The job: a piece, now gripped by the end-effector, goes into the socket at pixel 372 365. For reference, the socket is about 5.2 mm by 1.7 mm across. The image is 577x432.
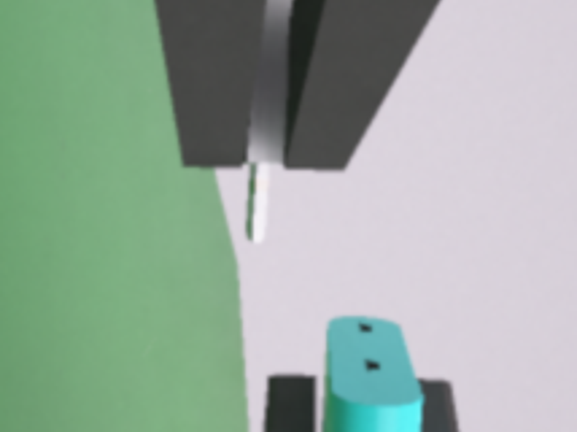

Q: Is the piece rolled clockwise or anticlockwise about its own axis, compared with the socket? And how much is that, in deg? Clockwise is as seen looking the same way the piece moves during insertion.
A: Can't tell exactly from this view: probably between 0° and 31° anticlockwise. I'd look again from closer, or from another side.
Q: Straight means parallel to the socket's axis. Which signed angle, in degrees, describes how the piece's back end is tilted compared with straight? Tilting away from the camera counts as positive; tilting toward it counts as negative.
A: +11°
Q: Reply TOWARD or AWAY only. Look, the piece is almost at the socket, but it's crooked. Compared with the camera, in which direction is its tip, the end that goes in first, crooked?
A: TOWARD
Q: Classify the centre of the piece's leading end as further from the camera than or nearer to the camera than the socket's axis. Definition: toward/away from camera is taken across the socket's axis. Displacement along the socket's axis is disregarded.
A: Nearer
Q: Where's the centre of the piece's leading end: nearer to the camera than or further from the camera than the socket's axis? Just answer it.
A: Nearer
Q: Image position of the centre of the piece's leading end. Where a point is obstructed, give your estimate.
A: [254, 241]
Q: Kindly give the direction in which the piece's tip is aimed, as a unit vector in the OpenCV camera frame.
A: [-0.07, 1.00, -0.03]
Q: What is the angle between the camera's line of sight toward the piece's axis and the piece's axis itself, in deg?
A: 90
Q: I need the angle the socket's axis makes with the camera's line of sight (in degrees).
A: 74
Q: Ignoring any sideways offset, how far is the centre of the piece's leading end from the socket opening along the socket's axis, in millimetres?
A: 16.1 mm
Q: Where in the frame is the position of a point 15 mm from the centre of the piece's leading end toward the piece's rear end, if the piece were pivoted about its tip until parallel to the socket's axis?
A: [261, 109]
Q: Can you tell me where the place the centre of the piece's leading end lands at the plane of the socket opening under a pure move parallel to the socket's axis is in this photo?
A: [248, 377]
